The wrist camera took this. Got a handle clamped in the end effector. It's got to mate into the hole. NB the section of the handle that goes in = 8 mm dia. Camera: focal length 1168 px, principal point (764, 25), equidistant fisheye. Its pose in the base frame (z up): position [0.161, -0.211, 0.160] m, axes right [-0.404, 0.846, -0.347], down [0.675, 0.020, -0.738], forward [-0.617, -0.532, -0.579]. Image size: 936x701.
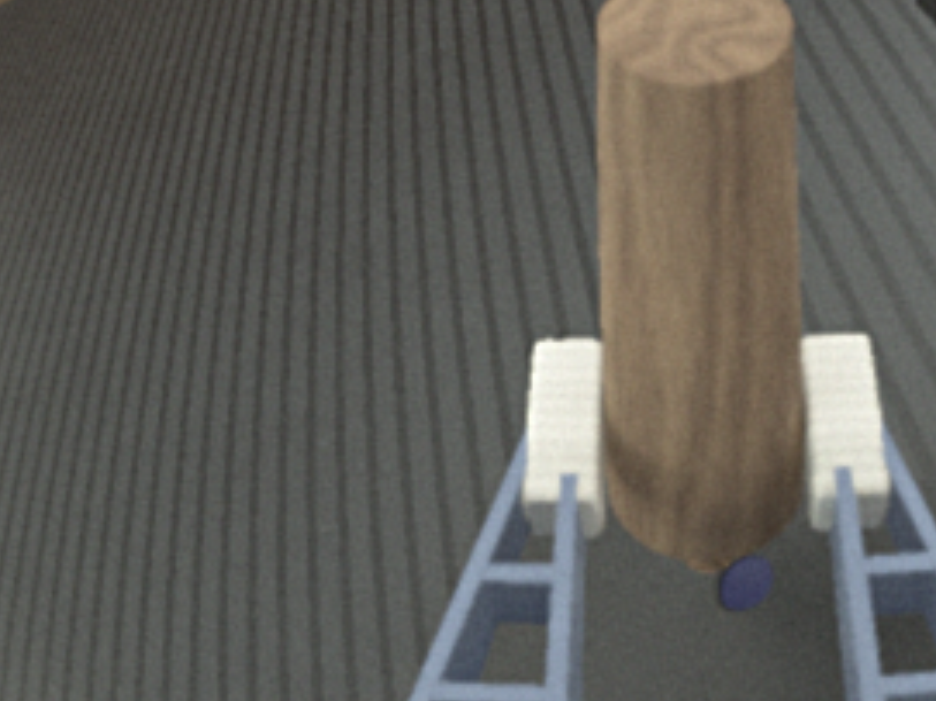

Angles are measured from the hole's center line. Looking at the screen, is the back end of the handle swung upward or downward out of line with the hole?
upward

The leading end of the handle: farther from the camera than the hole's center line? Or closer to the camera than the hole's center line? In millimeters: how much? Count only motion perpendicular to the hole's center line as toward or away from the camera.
4 mm farther

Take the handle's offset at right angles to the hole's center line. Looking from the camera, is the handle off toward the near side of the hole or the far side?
Far side

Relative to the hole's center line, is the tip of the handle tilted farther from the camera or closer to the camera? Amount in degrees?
20.5 degrees farther

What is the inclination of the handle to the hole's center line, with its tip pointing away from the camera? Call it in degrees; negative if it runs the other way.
20.5

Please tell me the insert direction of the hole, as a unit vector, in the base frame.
[-0.04, 0.12, -0.99]

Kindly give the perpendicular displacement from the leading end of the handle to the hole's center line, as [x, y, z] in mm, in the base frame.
[1.7, 3.7, 0.4]
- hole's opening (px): (742, 580)
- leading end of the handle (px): (708, 549)
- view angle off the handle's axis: 28.3 degrees
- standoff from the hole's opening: 5 mm
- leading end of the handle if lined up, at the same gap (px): (724, 565)
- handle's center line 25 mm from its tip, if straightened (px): (609, 467)
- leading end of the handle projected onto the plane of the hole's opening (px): (727, 564)
